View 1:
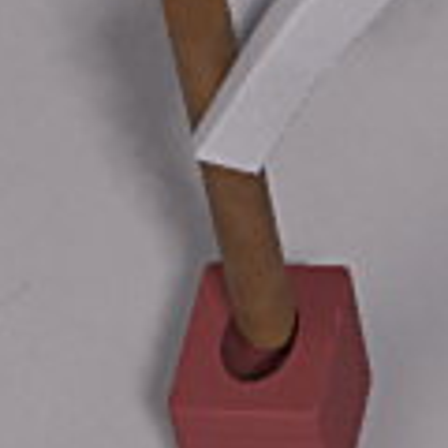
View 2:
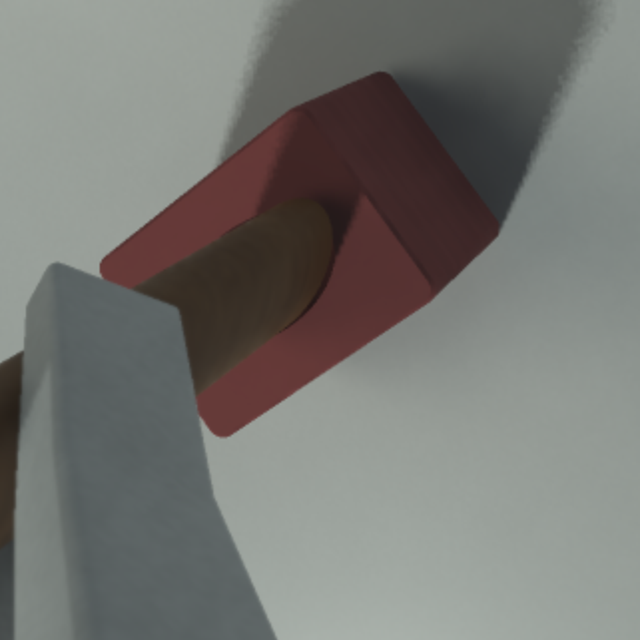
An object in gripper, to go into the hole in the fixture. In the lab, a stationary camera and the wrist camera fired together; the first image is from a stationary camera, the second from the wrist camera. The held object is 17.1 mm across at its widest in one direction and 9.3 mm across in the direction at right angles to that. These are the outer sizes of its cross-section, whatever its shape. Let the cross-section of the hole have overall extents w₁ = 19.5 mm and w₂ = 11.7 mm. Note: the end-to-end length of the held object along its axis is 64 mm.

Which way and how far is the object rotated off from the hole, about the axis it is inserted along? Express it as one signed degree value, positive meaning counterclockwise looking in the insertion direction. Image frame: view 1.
+19°
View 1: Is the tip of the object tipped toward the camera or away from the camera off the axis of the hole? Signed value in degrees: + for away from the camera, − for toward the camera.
0
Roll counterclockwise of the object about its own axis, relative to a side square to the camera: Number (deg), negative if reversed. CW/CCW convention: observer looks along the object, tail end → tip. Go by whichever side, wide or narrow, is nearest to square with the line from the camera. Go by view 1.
-1
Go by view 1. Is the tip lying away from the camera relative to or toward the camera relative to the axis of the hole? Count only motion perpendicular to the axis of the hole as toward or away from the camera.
away
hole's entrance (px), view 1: (259, 335)
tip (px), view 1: (264, 309)
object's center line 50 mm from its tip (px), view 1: (211, 74)
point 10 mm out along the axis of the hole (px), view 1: (249, 291)
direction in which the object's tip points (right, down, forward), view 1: [0.08, 0.67, 0.74]
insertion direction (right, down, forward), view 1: [0.08, 0.67, 0.74]
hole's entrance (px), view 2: (257, 279)
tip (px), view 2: (276, 269)
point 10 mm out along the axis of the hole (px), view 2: (216, 307)
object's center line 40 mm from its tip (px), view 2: (72, 407)
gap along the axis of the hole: 2.0 mm
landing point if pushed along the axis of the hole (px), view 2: (284, 264)
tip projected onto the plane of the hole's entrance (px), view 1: (266, 318)
